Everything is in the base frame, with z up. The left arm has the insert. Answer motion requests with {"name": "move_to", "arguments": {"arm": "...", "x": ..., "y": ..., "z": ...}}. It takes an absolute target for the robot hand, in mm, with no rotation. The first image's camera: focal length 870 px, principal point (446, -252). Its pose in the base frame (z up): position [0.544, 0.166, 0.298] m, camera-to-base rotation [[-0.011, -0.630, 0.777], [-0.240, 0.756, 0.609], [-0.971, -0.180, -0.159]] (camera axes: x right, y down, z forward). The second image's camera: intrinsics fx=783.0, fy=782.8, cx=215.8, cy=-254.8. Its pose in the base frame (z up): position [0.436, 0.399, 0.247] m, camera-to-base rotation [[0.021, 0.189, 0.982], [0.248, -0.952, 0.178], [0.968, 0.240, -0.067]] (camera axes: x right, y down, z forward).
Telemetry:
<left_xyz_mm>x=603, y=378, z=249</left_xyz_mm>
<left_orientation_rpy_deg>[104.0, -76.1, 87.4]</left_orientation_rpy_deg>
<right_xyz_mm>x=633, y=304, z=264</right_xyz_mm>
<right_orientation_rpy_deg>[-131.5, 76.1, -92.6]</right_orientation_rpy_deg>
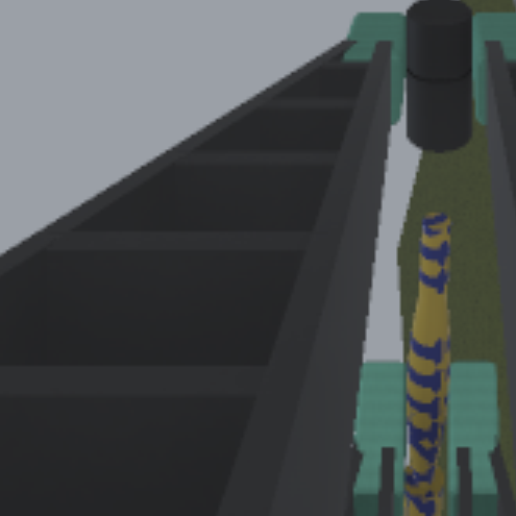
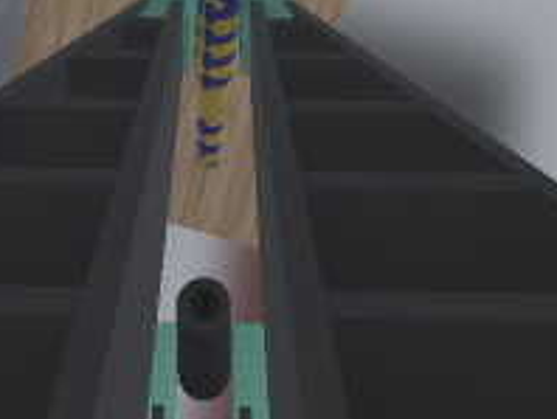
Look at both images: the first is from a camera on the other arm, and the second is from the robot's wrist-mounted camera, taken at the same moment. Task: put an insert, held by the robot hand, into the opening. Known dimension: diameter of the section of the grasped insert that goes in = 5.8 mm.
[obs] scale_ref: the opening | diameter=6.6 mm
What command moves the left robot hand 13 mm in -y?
{"name": "move_to", "arguments": {"arm": "left", "x": 603, "y": 365, "z": 249}}
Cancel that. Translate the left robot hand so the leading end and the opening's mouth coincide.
{"name": "move_to", "arguments": {"arm": "left", "x": 605, "y": 349, "z": 255}}
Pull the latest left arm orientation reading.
[104.0, -76.1, 87.4]
